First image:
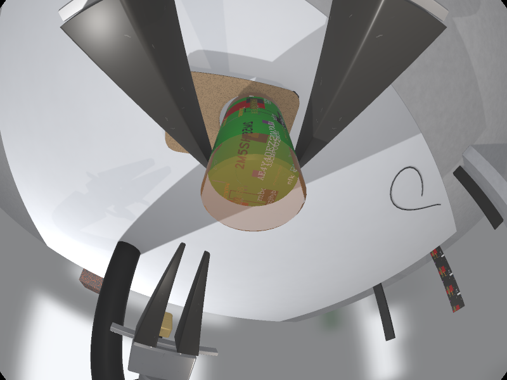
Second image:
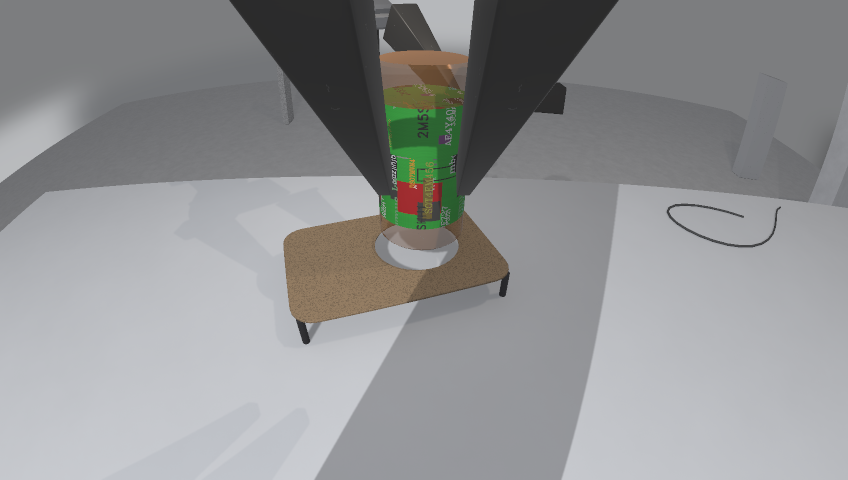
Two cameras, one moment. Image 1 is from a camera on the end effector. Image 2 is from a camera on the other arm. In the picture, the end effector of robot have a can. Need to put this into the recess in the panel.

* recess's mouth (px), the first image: (246, 121)
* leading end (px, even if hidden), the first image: (253, 118)
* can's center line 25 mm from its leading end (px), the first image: (253, 128)
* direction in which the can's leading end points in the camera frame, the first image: [0.00, -0.68, 0.74]
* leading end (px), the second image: (421, 227)
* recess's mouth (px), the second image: (416, 242)
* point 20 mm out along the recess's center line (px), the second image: (416, 219)
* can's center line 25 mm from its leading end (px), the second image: (421, 197)
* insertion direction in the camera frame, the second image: [-0.01, 0.82, 0.58]
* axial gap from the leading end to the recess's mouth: 7.2 mm
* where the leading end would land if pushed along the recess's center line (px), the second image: (421, 235)
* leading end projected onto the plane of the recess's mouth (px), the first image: (253, 116)
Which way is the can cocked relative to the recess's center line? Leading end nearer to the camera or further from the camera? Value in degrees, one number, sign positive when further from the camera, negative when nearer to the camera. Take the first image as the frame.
-0.8
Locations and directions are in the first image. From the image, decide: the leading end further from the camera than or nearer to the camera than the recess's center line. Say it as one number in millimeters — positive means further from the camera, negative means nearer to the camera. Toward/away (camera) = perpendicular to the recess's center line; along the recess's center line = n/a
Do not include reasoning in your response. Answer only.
-6.4
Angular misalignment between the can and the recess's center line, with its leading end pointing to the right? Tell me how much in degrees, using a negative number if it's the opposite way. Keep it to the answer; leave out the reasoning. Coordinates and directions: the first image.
-0.1
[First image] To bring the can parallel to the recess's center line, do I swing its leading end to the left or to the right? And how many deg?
0.1° right
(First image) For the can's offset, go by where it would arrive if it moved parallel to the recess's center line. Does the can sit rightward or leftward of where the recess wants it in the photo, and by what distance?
Rightward, 7.5 mm
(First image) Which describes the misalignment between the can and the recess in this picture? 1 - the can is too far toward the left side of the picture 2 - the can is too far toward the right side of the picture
2
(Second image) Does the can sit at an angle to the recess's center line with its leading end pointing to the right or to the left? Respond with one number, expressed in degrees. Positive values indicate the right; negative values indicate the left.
-0.5
